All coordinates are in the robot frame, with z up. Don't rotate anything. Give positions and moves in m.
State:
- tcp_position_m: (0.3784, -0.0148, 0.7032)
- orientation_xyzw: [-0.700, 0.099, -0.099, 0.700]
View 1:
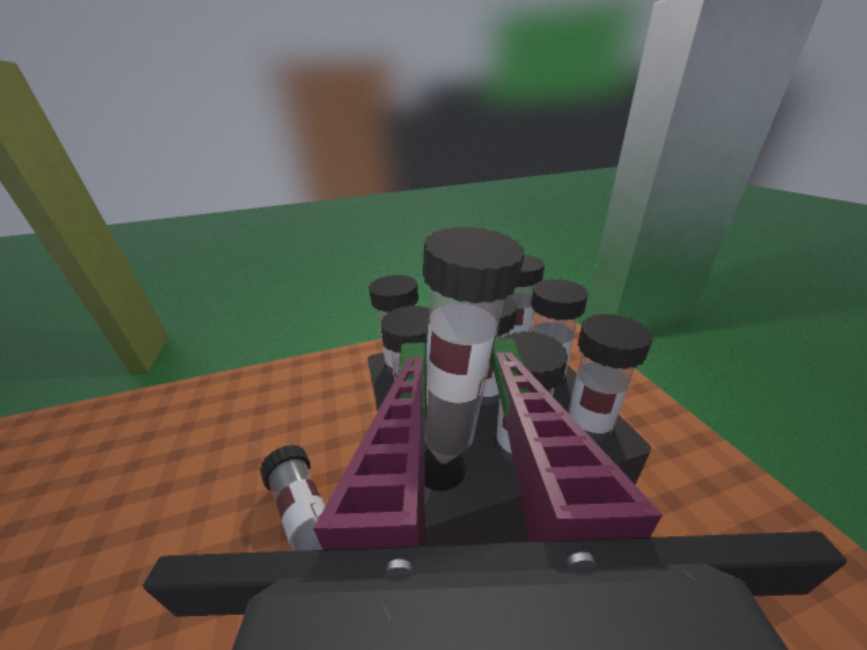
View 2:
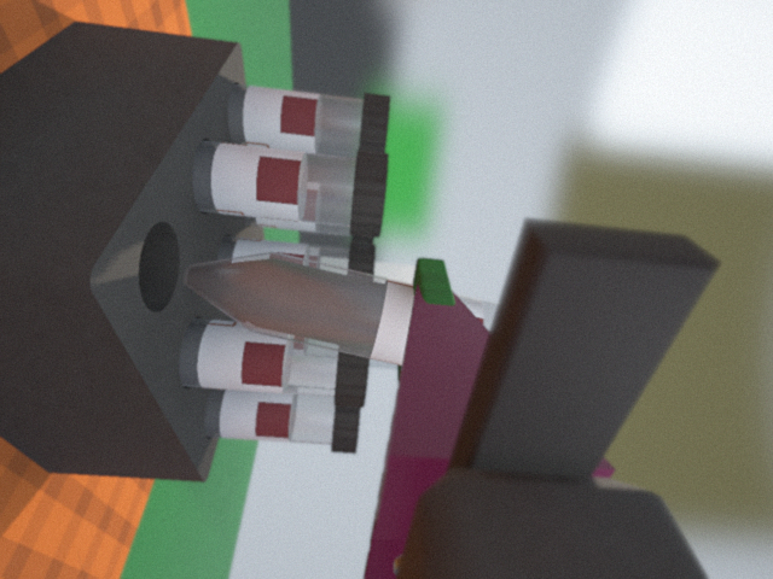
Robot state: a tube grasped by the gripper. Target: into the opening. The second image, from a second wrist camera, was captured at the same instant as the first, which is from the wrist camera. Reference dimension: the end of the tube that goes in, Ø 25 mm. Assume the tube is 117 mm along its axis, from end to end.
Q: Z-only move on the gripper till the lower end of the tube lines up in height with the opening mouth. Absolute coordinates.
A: (0.3784, -0.0148, 0.6955)

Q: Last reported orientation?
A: [-0.700, 0.099, -0.099, 0.700]

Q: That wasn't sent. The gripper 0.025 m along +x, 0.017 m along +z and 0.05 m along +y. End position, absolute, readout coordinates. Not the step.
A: (0.4034, 0.0352, 0.7202)
